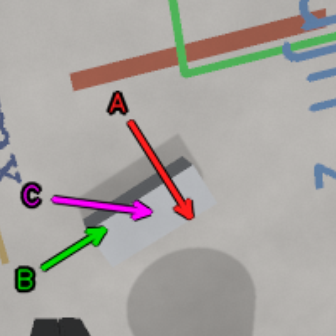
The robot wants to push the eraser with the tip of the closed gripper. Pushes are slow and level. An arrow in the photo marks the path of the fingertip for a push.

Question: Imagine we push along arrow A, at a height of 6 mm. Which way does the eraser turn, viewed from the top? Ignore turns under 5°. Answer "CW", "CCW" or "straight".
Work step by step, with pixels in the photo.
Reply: The push goes from [130, 122] to [189, 216].
In the photo, it goes mostly down.
The center of mass is at [147, 211].
The push's line passes right of the center of mass.
Pushing down, right of the center of mass, turns it clockwise.
Answer: CW
